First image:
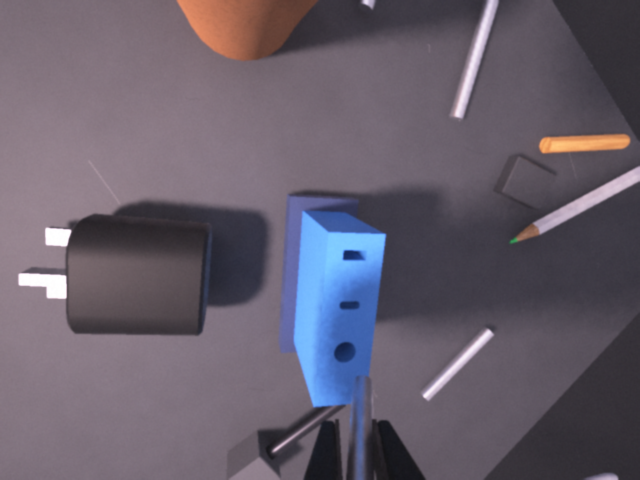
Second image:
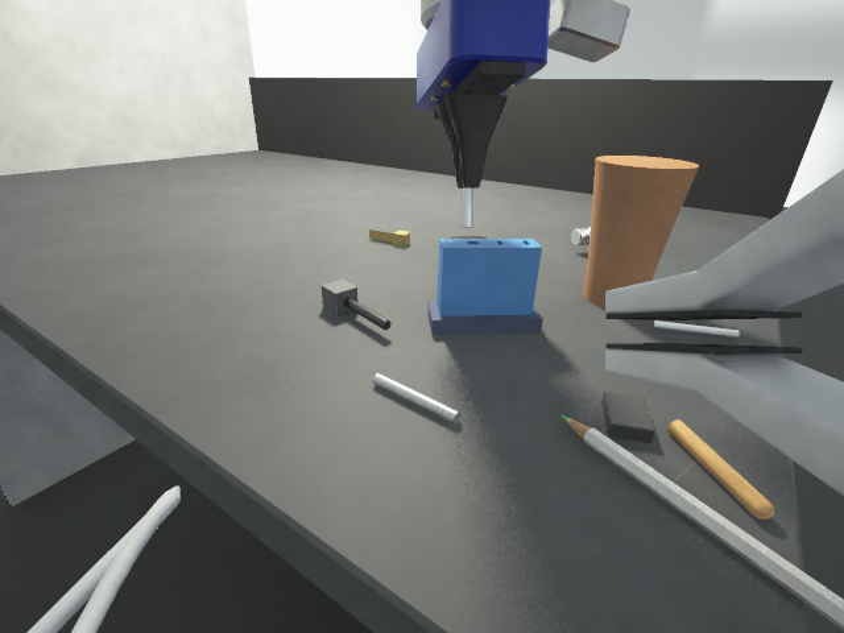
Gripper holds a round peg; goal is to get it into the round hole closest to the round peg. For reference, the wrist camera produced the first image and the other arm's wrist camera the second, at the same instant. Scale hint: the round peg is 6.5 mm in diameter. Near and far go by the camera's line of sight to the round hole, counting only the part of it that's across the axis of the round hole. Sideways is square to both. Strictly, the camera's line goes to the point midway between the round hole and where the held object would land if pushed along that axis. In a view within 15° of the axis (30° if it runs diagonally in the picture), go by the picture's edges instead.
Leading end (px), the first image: [362, 384]
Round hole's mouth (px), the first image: [344, 352]
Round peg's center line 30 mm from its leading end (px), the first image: [360, 457]
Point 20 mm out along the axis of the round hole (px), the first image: [364, 387]
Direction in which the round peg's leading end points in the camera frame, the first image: [0.13, -0.21, 0.97]
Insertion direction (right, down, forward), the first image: [-0.22, -0.22, 0.95]
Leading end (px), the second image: [467, 227]
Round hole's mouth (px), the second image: [473, 242]
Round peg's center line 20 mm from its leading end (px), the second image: [467, 194]
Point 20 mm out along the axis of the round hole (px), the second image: [475, 211]
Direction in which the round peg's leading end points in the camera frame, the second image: [0.02, 0.99, 0.12]
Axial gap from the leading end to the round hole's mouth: 11 mm
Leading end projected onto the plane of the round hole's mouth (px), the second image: [466, 244]
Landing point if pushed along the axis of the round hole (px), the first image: [352, 365]
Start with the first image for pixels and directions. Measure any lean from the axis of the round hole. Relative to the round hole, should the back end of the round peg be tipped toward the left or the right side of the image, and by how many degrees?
Toward the right side, 17 degrees
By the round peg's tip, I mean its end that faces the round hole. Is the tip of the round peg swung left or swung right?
It's swung right.
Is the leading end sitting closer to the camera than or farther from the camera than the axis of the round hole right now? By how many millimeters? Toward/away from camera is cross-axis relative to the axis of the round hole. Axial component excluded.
Farther, 6 mm
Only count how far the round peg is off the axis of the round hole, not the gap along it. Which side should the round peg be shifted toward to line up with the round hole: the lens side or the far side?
the lens side
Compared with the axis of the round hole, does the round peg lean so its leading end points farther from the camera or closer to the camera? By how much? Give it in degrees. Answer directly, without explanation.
Farther, 10°
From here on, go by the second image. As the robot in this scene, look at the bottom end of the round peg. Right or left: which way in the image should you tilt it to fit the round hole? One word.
left
